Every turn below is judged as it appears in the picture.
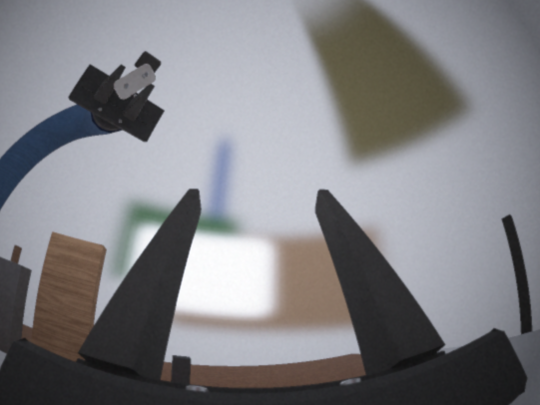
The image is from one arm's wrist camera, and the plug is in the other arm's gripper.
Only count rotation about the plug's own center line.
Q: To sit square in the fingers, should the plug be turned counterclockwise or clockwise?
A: counterclockwise
